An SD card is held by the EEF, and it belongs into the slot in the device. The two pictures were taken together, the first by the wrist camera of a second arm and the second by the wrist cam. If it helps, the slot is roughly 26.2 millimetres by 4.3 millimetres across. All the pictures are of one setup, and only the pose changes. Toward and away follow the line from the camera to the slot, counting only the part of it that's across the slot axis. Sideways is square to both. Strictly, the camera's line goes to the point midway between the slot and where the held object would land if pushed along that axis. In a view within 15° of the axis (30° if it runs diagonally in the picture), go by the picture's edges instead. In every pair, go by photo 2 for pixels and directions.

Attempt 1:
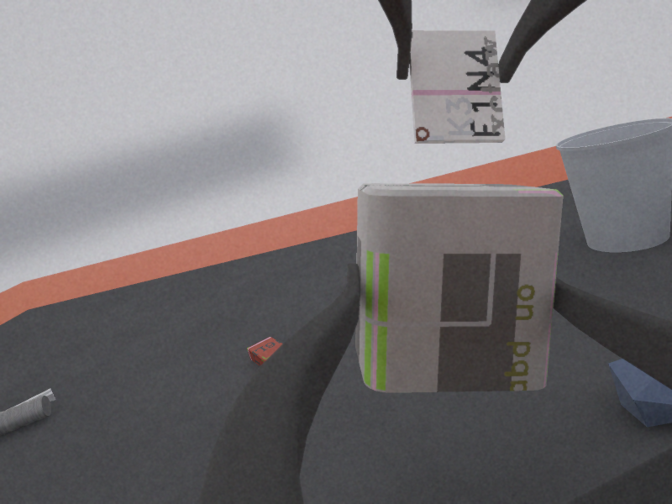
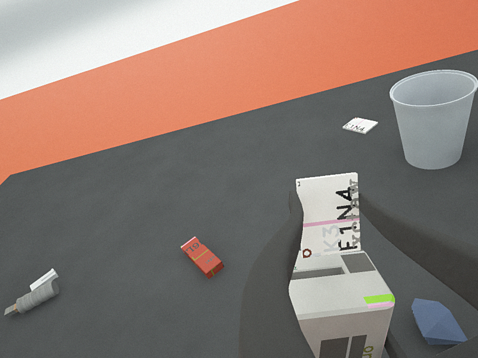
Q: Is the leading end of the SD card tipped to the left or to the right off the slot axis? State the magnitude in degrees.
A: Right, 9°
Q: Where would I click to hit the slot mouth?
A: (313, 272)

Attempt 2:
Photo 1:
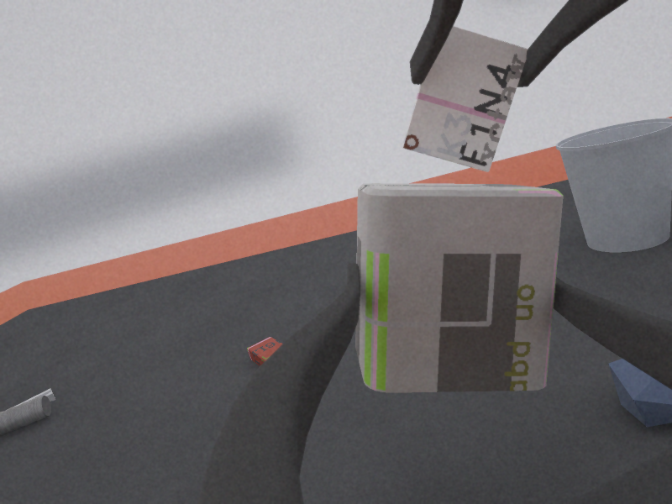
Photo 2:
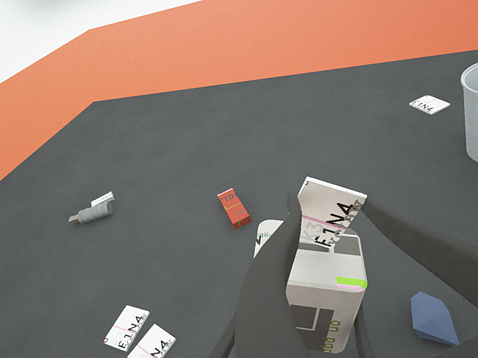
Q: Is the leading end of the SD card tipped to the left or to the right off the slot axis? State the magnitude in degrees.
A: Left, 15°
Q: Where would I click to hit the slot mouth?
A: (300, 245)

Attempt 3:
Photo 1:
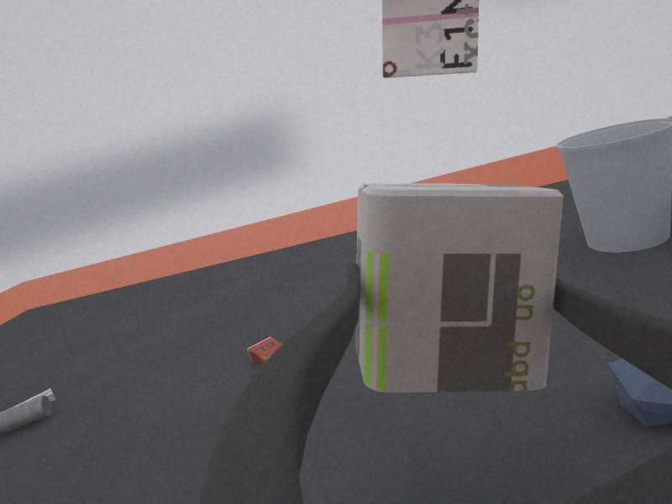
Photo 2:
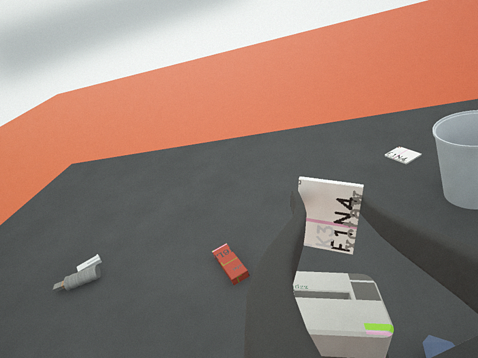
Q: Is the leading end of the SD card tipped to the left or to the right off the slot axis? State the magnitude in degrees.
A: Right, 2°
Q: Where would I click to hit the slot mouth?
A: (322, 294)

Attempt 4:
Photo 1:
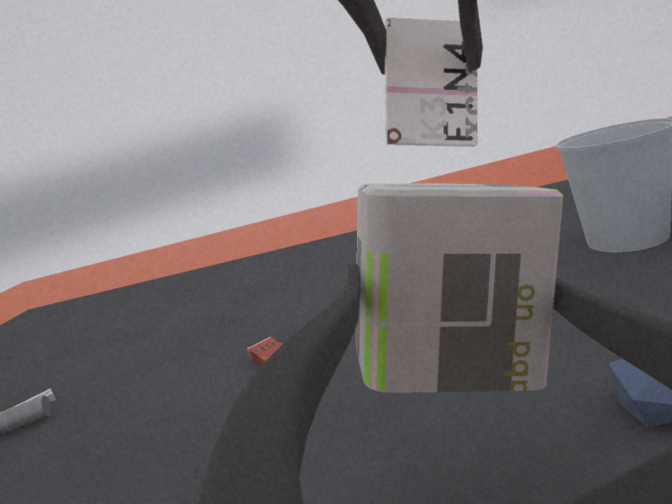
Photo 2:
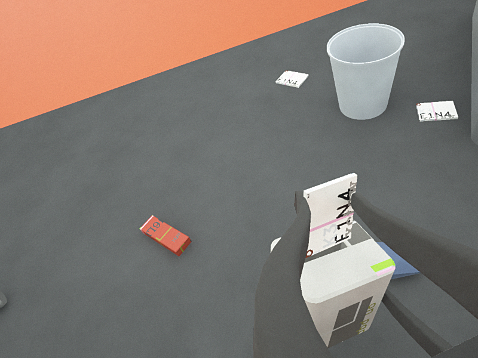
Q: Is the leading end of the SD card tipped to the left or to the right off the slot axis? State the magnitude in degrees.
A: Right, 7°
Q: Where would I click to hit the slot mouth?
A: (321, 251)

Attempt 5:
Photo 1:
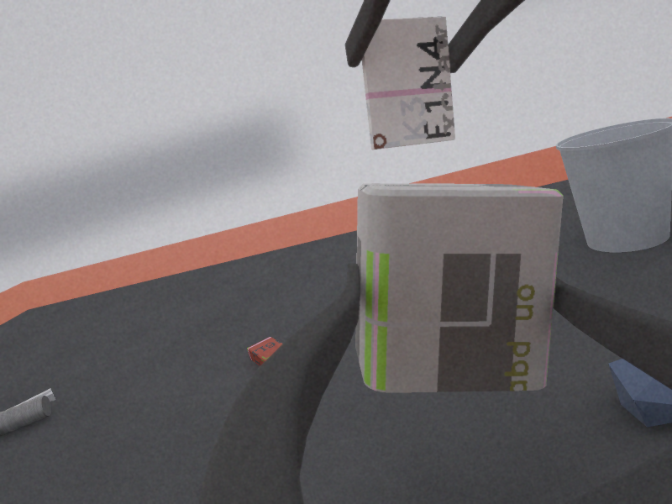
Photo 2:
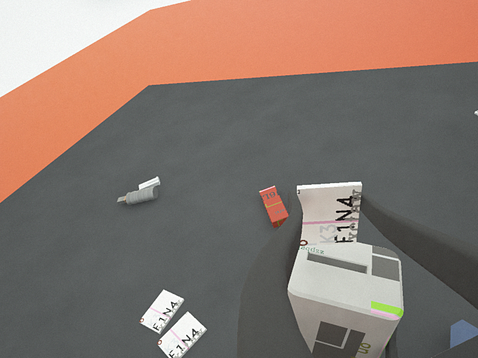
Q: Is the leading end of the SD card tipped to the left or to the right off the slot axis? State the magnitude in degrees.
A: Right, 7°
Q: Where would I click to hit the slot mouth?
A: (337, 262)

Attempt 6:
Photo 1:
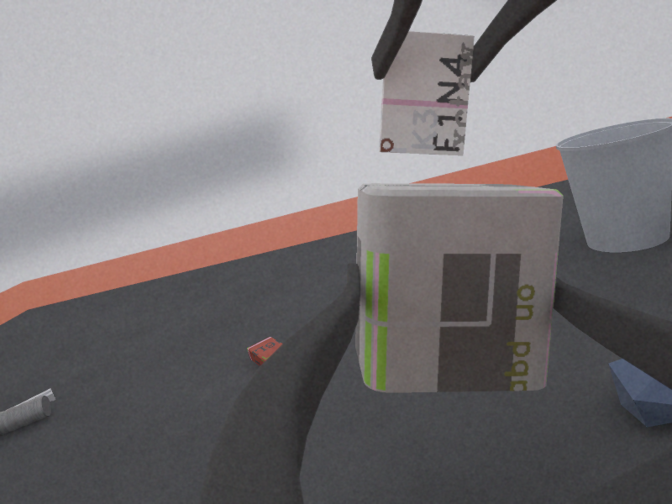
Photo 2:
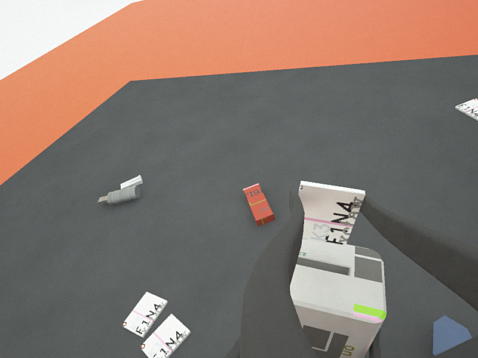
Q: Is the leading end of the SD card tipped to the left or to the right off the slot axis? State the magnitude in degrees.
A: Left, 2°
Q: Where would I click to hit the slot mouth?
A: (319, 264)
